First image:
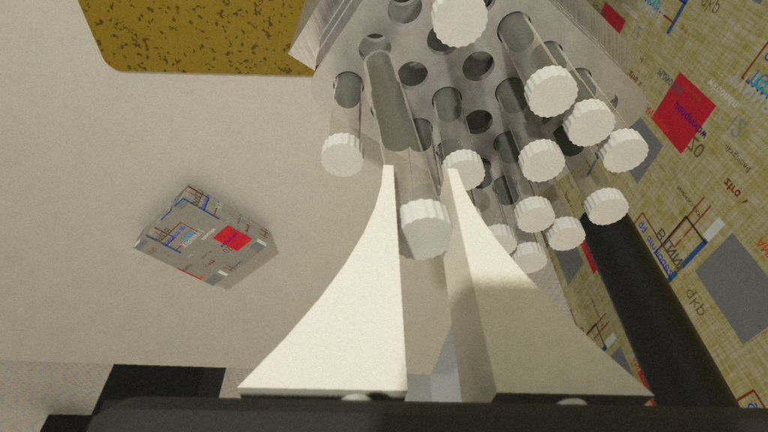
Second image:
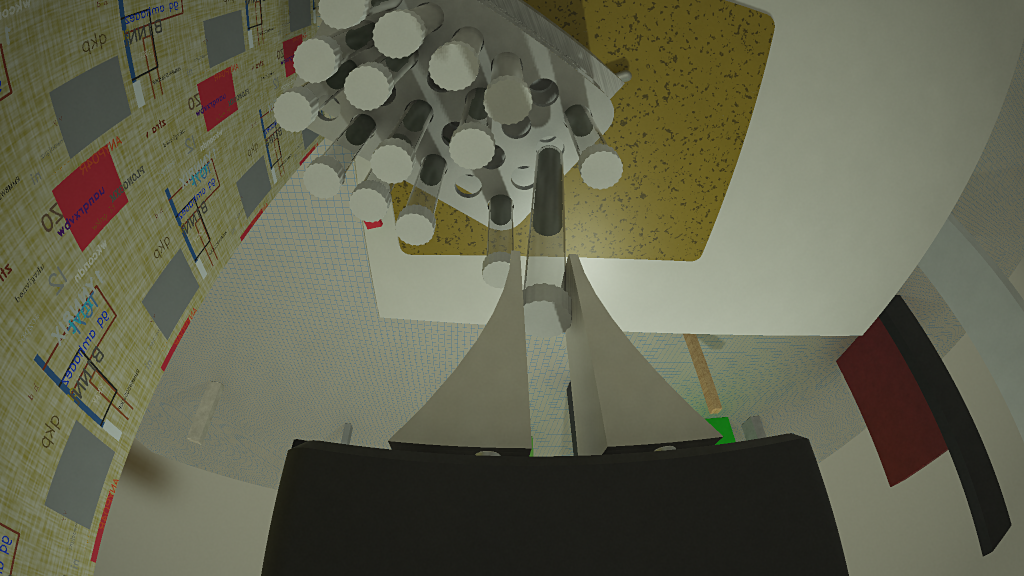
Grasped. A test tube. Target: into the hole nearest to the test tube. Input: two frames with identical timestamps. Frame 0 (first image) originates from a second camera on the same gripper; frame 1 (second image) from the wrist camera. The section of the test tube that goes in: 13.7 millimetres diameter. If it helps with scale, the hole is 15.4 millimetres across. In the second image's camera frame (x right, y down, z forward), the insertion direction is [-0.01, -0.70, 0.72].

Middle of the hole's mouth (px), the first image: [375, 50]
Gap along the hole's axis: 11.5 mm
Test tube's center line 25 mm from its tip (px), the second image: [548, 180]
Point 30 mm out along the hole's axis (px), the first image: [375, 81]
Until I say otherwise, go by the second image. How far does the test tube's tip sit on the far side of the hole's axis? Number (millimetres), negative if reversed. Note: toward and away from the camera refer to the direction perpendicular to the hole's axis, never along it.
-1.2
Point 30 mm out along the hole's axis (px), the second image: [556, 174]
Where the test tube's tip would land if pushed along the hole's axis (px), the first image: [378, 51]
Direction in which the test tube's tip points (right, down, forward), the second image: [0.10, -0.71, 0.70]
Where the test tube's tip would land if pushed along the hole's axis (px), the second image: [547, 147]
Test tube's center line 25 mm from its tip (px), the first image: [385, 89]
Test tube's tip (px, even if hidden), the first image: [378, 62]
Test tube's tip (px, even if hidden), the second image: [549, 156]
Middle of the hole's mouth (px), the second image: [550, 148]
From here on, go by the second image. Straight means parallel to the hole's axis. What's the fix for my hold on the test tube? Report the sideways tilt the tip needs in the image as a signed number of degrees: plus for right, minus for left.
-6°
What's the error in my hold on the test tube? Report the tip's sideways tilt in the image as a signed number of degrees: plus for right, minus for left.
6°
